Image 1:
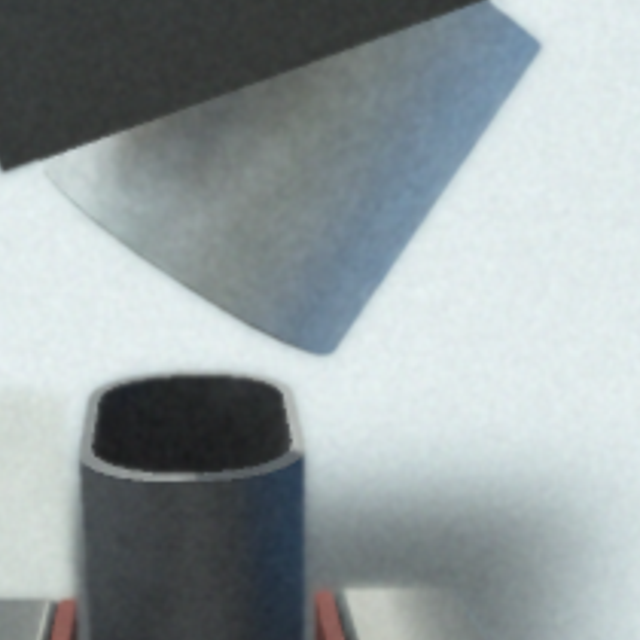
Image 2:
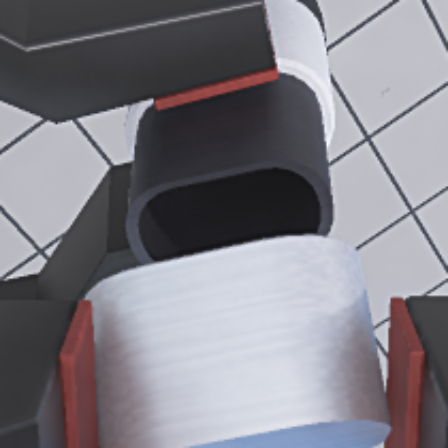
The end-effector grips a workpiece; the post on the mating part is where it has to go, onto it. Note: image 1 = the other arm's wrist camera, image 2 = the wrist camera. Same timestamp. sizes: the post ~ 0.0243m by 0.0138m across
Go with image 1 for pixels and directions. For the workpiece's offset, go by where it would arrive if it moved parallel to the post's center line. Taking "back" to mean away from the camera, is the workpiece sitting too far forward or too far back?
too far forward
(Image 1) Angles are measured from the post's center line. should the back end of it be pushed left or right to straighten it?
left
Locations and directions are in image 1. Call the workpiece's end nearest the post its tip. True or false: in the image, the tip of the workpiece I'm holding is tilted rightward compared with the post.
False
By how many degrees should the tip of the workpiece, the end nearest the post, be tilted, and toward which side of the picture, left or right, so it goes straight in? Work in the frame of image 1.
34° to the right
